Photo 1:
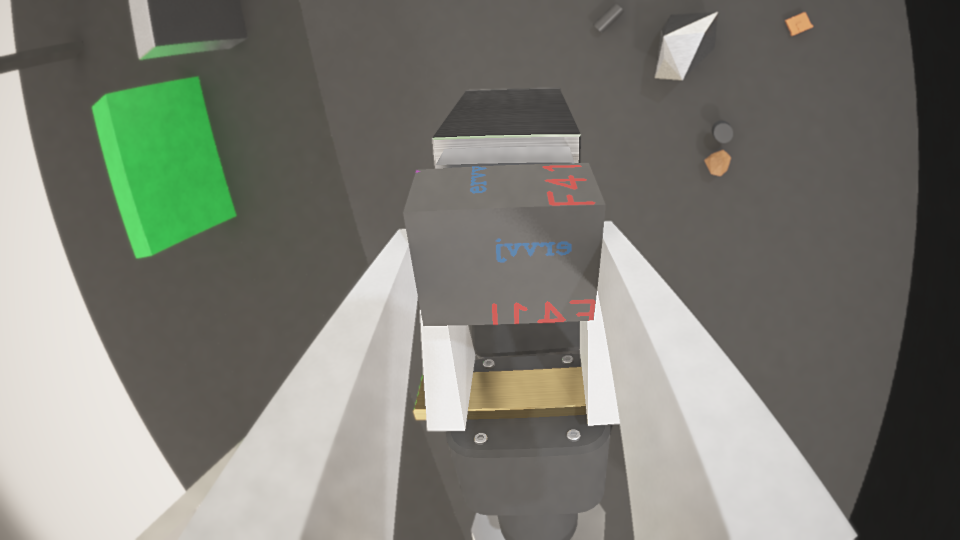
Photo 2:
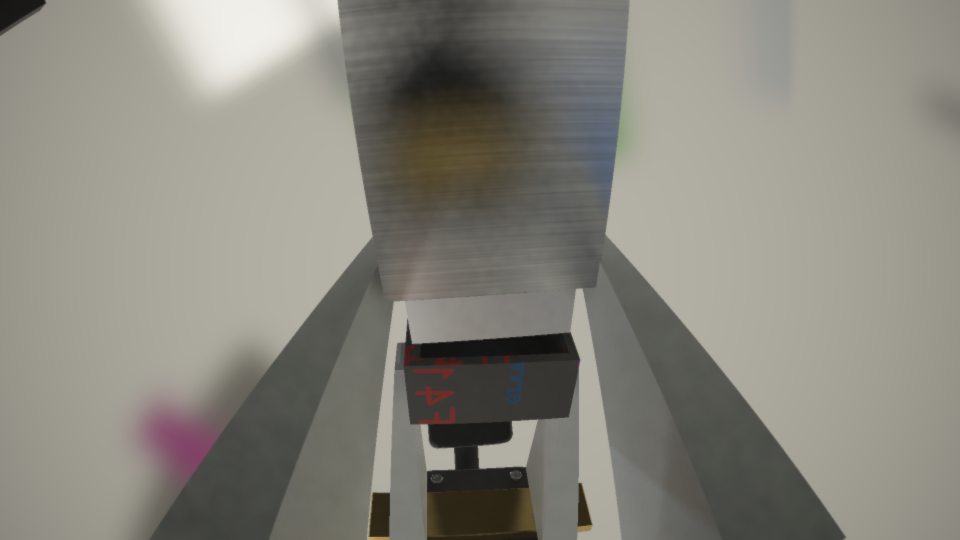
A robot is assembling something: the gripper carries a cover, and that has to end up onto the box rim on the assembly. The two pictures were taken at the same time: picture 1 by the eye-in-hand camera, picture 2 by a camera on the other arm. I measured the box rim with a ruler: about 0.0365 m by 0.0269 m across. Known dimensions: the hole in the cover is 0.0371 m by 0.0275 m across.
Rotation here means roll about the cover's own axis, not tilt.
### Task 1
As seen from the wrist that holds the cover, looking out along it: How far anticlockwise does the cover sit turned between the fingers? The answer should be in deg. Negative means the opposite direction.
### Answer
0
